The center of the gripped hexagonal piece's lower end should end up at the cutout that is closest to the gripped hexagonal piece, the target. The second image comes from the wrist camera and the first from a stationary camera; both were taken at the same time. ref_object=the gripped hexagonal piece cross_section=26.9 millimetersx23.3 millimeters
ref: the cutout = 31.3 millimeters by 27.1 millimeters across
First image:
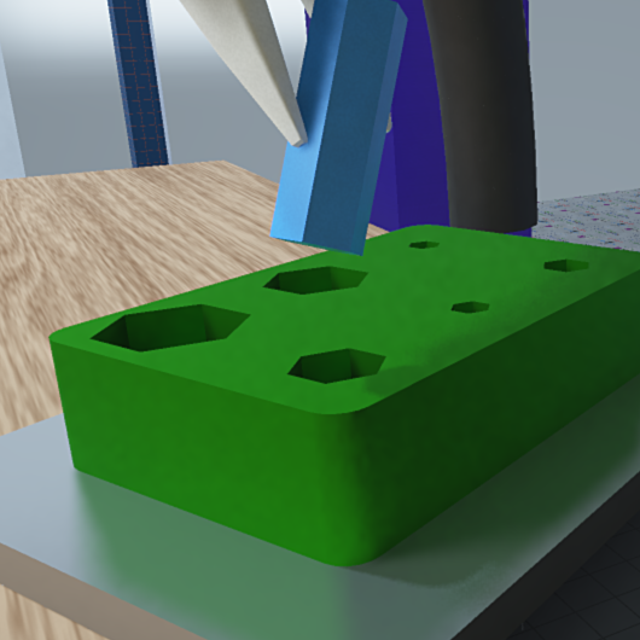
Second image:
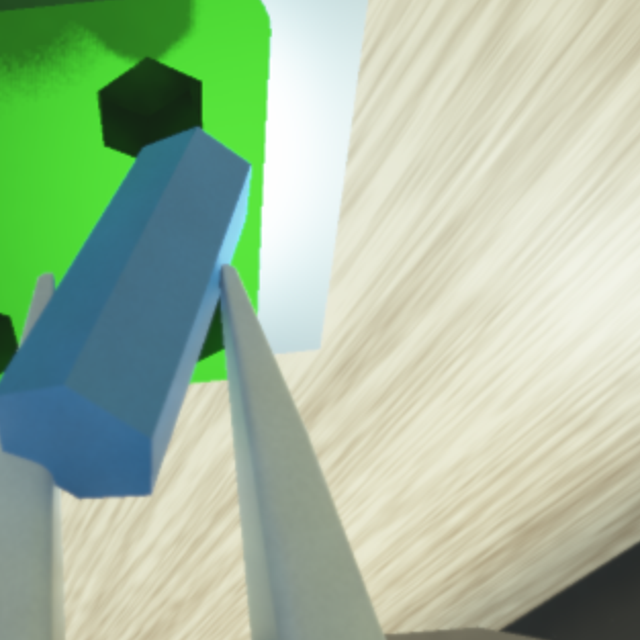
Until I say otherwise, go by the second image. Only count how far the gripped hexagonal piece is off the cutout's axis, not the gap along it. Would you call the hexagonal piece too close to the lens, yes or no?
Yes
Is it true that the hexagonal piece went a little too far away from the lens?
No
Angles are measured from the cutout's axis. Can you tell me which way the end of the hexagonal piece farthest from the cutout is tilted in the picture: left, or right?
Left
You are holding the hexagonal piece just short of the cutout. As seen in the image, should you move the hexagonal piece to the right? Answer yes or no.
No
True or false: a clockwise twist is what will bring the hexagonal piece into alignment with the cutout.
False
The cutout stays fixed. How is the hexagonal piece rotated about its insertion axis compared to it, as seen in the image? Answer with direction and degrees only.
clockwise 4 degrees
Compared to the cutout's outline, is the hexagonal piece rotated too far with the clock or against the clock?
with
